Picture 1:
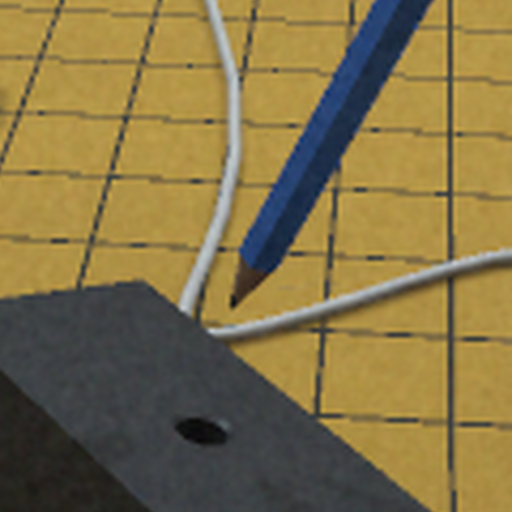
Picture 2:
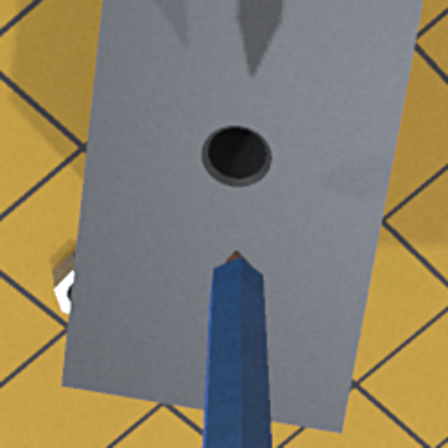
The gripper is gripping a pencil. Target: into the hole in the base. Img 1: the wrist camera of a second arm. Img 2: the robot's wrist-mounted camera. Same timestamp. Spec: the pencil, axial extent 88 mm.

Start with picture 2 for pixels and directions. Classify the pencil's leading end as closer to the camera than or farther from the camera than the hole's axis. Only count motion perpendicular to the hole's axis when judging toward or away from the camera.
closer
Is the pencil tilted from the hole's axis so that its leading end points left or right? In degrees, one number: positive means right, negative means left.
-2.6
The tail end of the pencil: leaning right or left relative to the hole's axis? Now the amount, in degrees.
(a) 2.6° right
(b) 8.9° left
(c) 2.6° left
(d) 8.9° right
a
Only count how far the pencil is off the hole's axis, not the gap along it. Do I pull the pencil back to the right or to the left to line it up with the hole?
left
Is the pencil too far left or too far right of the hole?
right
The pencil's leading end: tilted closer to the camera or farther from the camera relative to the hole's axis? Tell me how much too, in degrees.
18.2° farther
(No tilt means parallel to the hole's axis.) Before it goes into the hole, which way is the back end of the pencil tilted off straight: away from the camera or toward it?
The back end is tilted 18.2° toward the camera.
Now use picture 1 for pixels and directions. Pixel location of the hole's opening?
[203, 428]
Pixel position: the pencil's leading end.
[231, 307]
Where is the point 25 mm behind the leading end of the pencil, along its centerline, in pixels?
[299, 186]
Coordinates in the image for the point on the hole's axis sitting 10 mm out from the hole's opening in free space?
[217, 374]
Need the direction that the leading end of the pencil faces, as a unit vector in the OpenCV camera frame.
[-0.41, 0.60, 0.68]
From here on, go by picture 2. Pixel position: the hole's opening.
[236, 156]
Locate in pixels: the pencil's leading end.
[236, 253]
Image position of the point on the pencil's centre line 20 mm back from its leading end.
[236, 315]
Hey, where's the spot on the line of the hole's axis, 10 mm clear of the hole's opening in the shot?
[230, 198]
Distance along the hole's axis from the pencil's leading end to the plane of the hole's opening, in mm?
22.6 mm
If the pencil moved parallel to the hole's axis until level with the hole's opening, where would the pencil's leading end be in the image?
[250, 153]
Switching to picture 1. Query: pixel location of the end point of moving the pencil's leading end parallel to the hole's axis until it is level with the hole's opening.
[197, 433]
